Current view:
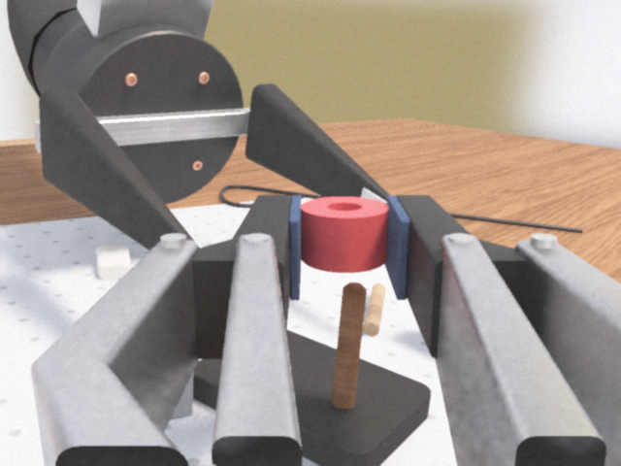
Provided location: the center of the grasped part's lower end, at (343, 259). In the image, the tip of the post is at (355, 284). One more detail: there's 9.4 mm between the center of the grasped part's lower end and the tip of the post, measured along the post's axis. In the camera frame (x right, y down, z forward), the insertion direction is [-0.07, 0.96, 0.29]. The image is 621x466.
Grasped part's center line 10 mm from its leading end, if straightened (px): (347, 222)

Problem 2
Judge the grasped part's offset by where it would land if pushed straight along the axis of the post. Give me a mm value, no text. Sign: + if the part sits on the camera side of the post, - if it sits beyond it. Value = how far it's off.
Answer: 6.9

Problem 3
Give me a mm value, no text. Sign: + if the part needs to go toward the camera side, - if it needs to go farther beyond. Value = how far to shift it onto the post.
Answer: -6.9

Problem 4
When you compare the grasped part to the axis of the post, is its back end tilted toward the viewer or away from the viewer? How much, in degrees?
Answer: 0.0 degrees
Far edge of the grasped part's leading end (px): (345, 246)

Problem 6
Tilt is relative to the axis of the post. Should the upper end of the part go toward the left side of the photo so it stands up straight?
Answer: No
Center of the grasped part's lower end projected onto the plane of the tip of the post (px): (340, 292)
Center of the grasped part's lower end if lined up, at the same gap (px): (358, 252)
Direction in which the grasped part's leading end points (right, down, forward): [0.00, 0.96, 0.28]
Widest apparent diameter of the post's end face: 14 px
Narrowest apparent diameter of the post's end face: 5 px
